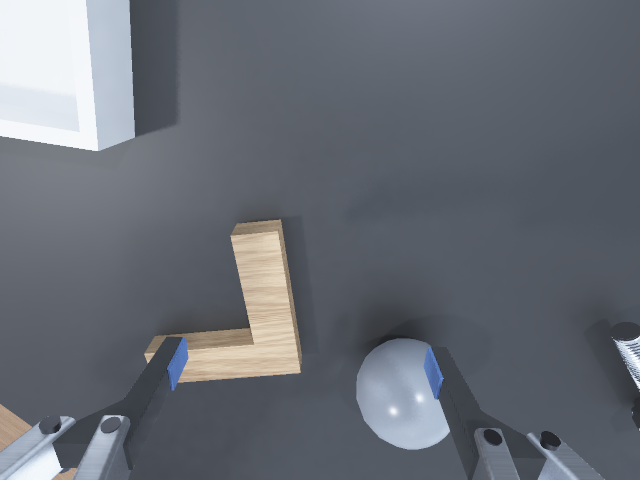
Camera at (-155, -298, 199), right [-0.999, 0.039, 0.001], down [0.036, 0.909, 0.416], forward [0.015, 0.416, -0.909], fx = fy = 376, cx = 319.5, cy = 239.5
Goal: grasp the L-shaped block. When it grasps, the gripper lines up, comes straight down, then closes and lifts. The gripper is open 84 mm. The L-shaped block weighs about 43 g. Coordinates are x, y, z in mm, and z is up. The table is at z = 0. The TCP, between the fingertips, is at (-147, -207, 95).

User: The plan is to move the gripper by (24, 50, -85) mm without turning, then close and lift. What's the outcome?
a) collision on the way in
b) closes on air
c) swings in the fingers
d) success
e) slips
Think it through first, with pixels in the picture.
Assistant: Open fingertips: (208, 318) and (344, 324)
Their height above the table: 9 mm
Way in: clear.
The fingers overlap it by 8 mm from their tips.
Width at the pads: 26 mm
Once gripped, the pads press on it about 10° from head-on.
Weight: about 43 g
Center of mass: (243, 325), 20 mm horizontally from the middle of where it's gripped
The pads can hold that.
Answer: d
